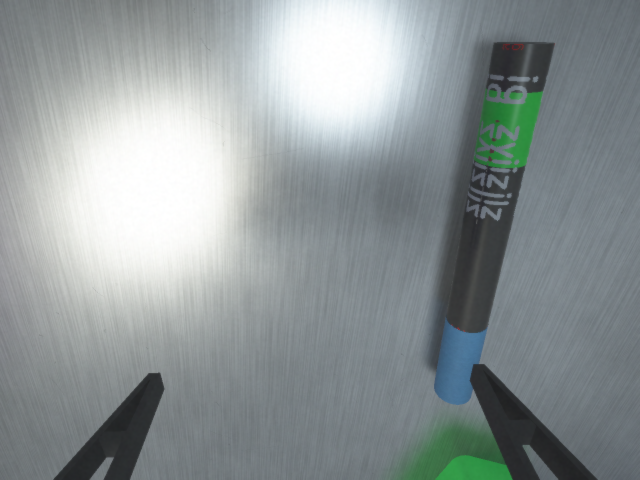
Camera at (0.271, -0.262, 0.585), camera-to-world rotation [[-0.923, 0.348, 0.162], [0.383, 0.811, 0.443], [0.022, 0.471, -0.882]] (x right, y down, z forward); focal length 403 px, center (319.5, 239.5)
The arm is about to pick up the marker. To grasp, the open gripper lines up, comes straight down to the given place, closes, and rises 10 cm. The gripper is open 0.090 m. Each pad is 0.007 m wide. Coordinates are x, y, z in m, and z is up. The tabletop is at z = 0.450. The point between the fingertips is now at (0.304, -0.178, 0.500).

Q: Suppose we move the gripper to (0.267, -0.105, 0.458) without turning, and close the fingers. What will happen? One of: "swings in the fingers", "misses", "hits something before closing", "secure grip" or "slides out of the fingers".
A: secure grip

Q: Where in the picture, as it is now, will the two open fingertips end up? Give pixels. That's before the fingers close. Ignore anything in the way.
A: (354, 391) and (555, 385)

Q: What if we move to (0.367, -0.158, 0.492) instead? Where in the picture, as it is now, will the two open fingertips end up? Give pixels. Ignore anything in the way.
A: (49, 451) and (302, 444)

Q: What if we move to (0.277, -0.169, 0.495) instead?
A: (262, 358) and (560, 350)
